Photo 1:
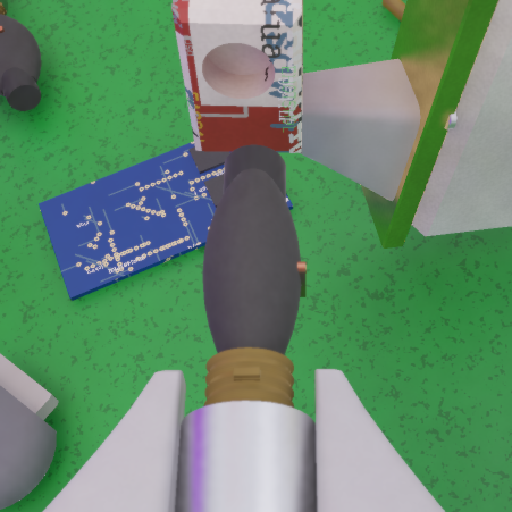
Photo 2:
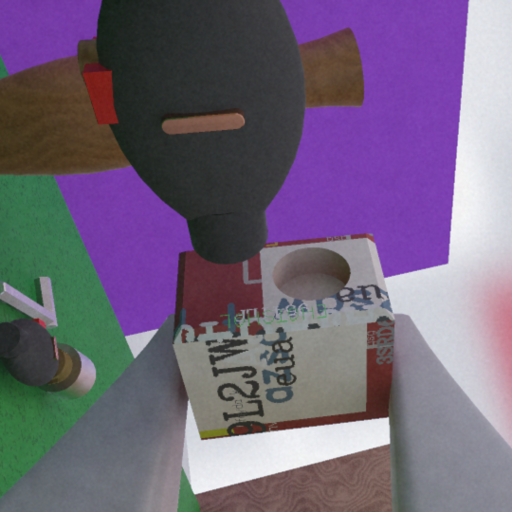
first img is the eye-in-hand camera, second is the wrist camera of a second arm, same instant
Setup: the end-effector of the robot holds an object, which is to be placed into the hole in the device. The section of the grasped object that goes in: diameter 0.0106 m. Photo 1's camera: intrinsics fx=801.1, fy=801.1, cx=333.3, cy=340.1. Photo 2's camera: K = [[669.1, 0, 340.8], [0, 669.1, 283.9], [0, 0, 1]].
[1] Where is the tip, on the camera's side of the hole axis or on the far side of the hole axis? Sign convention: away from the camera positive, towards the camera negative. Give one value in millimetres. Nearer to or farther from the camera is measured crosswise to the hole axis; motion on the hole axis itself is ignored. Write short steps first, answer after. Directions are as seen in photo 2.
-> Photo 2: tip at [230, 239], hole at [311, 272]
Photo 1: tip at [255, 165], hole at [238, 72]
Let g be the gap along the axis, d the offset away from photo 2's camera, and s the offset to the right in photo 2
s ≈ -11.2 mm
In photo 2 it looks 5.4 mm out along the axis: 0.74 g + 0.68 d + 0.05 s = 5.4
In photo 1 it looks 4.0 mm across the axis (right is positive): -0.99 d - 0.14 s = 4.0
Solving: g = 10.3 mm, d = -2.5 mm
=> -2.5
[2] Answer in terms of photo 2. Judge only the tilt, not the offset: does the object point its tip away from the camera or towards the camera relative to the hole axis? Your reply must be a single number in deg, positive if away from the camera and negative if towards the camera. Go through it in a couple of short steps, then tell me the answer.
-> Tip at [230, 239]
30 mm back along its center line: [194, 31]
If it were straight, that would be at [193, 28]
The difference has a component of 2.4 px towards the camera
At about 3.75 px/mm, that's 2.4 / 3.75 = 0.6 mm
Its rear end leans asin(0.6 / 30) = 1° that way, so its tip points away from the camera
=> 1
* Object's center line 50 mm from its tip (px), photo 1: [248, 435]
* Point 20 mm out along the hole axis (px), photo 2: [303, 163]
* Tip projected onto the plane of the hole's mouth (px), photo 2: [239, 292]
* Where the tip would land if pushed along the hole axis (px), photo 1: [257, 120]
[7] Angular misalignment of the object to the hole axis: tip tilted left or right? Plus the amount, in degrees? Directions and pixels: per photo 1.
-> Left, 1 deg
